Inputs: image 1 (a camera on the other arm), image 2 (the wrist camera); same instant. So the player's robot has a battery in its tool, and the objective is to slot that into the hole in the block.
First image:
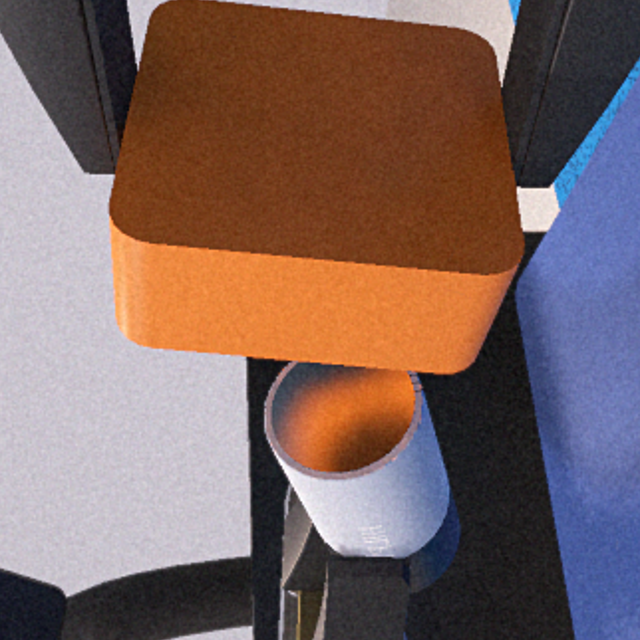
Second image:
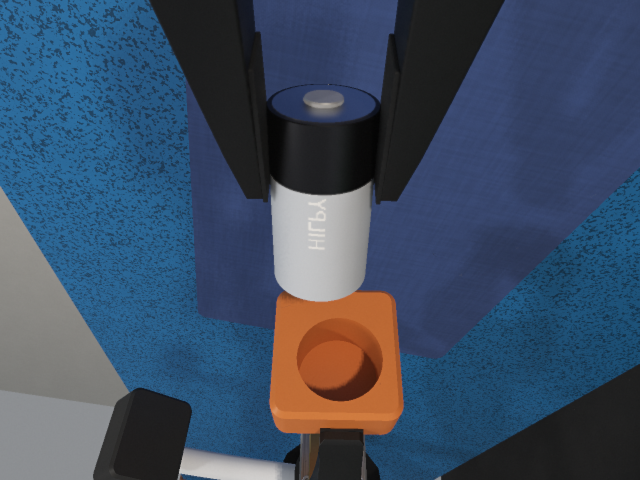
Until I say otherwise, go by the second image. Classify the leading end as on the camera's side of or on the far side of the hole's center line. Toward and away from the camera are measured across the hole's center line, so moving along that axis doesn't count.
far side

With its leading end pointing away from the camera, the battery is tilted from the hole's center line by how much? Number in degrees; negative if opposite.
-20

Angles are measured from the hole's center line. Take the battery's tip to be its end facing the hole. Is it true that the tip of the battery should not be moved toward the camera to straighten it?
Yes

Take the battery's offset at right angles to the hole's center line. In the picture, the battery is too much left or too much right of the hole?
Too much left

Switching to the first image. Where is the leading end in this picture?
[341, 405]

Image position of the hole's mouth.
[278, 228]

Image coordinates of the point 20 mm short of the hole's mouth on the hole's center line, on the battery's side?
[266, 313]

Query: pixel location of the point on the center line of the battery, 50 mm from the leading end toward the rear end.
[394, 531]

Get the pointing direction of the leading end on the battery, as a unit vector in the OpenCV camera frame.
[-0.23, -0.62, -0.75]

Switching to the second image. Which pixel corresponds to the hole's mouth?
[339, 357]

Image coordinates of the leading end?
[319, 271]

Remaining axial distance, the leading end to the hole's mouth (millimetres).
33 mm

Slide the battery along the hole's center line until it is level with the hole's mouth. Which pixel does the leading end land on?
[319, 319]

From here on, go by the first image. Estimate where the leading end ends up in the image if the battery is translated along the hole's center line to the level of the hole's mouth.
[377, 278]
